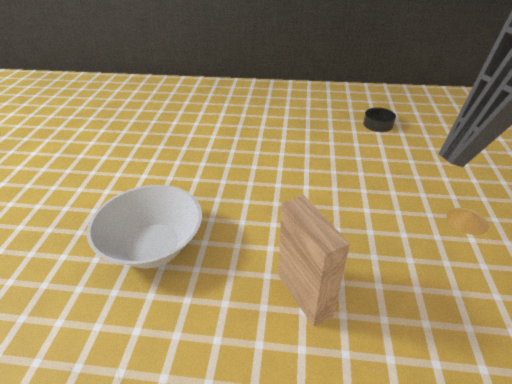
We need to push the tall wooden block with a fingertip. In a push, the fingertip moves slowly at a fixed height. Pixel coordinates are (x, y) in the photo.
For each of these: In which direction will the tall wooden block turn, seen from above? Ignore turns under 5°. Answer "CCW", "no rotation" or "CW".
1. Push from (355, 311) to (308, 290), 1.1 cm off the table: CW
